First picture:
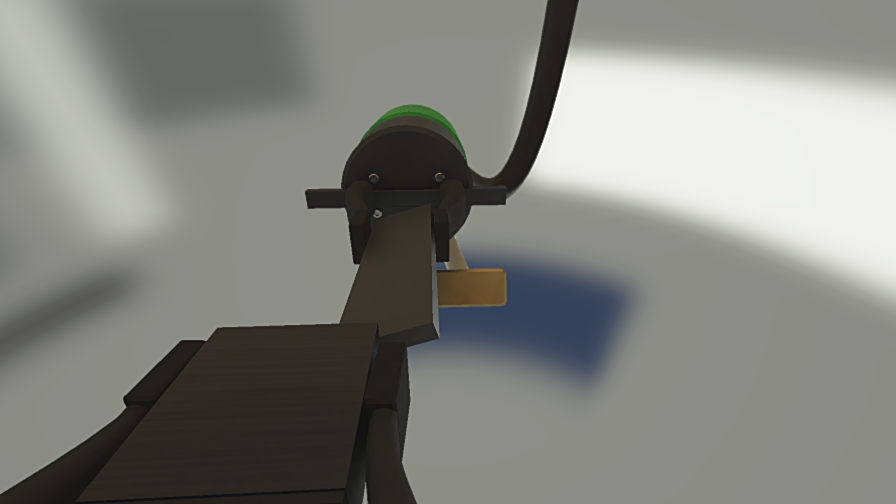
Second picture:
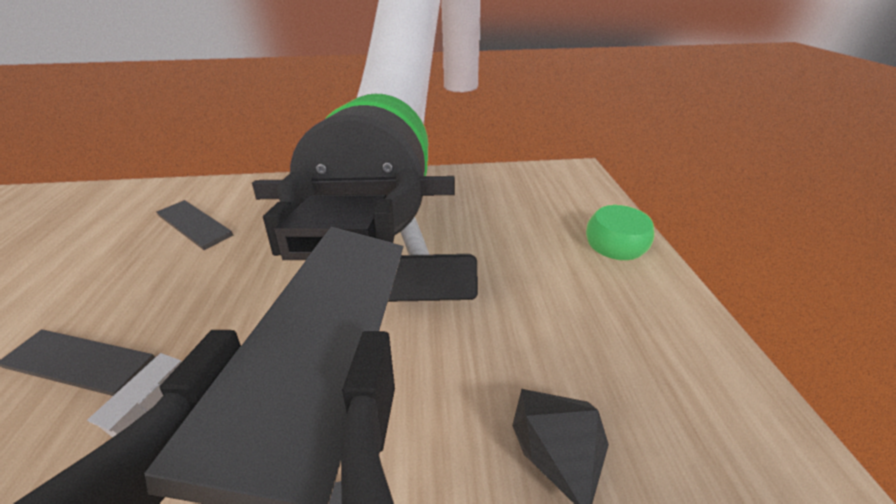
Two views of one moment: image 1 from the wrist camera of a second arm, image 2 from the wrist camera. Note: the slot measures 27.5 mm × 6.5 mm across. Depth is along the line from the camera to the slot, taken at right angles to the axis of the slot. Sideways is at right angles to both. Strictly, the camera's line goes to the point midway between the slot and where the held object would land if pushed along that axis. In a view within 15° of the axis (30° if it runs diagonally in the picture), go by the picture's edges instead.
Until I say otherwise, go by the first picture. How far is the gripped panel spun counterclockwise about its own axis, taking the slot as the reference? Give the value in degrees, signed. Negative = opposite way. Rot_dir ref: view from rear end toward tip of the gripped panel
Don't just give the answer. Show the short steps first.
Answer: Across its tip, its midline runs from (333, 358) to (436, 330)
Matched to the slot, that would run from (329, 347) to (438, 343)
So it's rolled about 17° clockwise
Final answer: -17
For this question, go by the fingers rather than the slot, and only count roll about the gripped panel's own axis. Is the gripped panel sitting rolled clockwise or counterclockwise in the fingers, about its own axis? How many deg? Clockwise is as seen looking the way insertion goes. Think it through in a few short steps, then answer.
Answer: Across its tip, its midline runs from (333, 358) to (436, 330)
Square in the fingers, that would run from (329, 347) to (438, 343)
So it's rolled about 17° clockwise
Final answer: clockwise, 17°
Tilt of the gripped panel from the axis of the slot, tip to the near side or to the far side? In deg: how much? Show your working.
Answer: Tip at (384, 345)
50 mm back along its center line: (398, 253)
If it were straight, that would be at (398, 253)
The difference has a component of 0.0 px to the near side
At about 2.47 px/mm, that's 0.0 / 2.47 = 0.0 mm
Its rear end leans asin(0.0 / 50) = 0° that way
Final answer: 0°
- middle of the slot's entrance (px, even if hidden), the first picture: (303, 348)
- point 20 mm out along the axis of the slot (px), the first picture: (325, 299)
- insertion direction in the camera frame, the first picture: [0.05, 0.44, -0.90]
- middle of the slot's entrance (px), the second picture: (323, 245)
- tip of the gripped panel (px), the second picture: (366, 242)
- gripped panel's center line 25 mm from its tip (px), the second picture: (348, 279)
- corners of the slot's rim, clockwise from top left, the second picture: (285, 237), (359, 237), (361, 252), (289, 252)
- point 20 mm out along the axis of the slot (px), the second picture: (304, 272)
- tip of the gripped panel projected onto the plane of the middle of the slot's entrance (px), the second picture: (369, 237)
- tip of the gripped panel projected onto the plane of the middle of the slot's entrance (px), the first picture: (382, 357)
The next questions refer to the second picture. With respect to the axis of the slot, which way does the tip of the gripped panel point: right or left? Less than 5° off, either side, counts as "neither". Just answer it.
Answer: neither
